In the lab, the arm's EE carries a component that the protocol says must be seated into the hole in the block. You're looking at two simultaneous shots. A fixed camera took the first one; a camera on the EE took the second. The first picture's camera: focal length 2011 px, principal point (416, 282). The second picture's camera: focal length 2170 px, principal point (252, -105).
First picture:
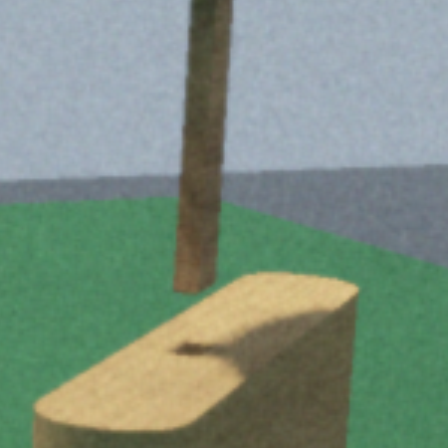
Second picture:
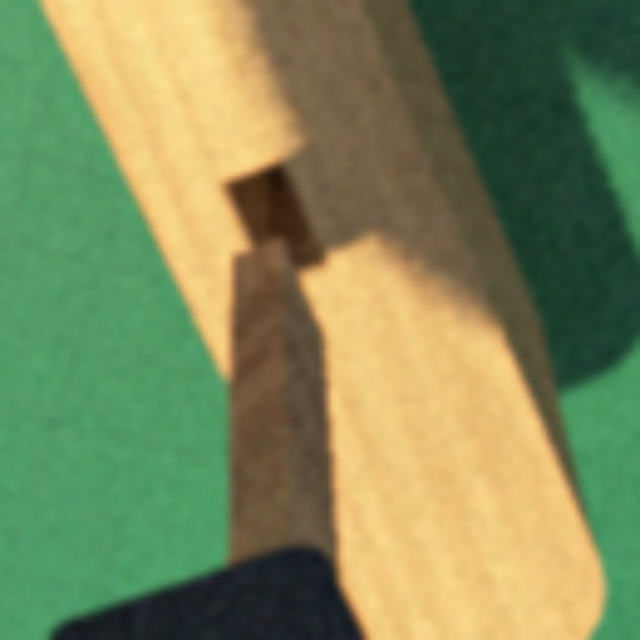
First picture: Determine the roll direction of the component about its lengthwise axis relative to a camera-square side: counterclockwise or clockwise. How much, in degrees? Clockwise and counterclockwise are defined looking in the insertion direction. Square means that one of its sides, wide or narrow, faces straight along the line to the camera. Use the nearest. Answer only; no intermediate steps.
17 degrees clockwise
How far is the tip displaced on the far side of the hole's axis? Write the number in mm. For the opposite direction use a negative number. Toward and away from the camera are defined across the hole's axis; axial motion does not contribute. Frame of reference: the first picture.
-0.2
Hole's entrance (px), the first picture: (191, 347)
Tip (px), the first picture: (194, 289)
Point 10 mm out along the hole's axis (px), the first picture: (196, 274)
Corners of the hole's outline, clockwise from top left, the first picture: (166, 352), (186, 339), (216, 343), (197, 356)
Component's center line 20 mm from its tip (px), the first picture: (203, 138)
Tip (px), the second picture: (278, 292)
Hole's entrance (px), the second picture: (275, 225)
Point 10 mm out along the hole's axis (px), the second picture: (278, 306)
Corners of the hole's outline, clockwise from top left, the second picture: (222, 184), (281, 163), (328, 266), (270, 286)
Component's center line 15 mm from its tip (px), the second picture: (282, 431)
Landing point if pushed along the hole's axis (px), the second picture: (276, 228)
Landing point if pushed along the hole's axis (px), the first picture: (190, 348)
